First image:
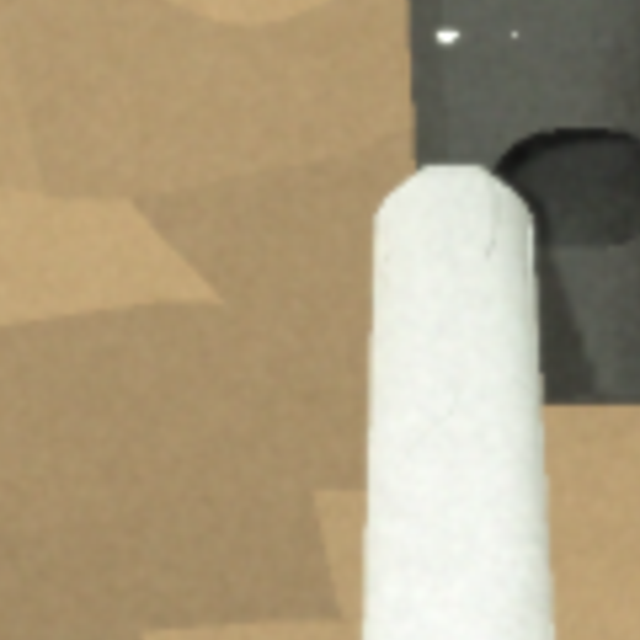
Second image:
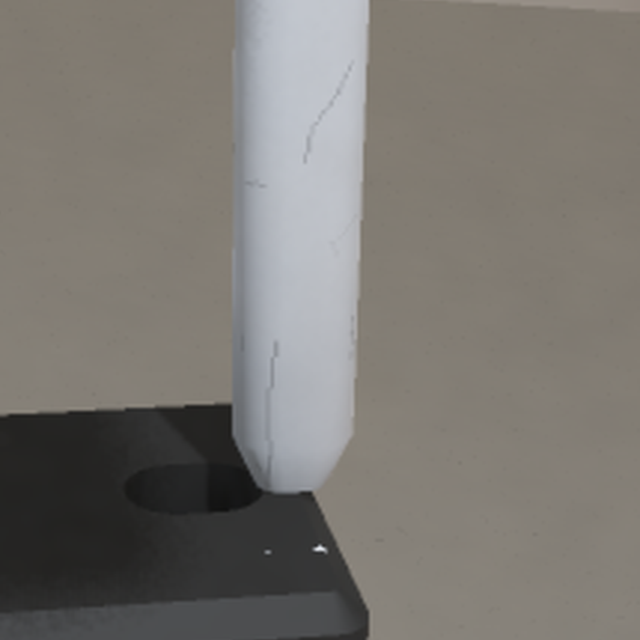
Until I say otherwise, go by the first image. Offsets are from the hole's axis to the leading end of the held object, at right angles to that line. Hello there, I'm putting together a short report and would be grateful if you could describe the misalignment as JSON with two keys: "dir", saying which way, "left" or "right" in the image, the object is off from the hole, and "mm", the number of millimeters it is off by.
{"dir": "left", "mm": 7.2}
